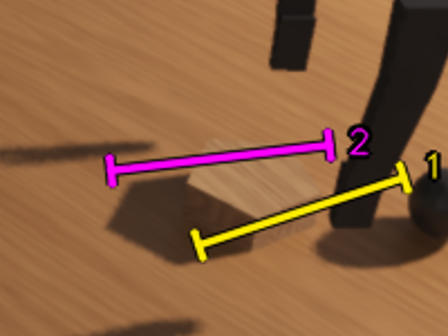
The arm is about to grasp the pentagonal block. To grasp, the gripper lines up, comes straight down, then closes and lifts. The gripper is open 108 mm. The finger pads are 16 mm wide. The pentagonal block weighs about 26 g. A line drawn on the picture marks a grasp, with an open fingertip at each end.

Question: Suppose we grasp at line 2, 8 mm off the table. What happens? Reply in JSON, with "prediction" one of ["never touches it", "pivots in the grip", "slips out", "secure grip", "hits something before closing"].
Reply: {"prediction": "slips out"}
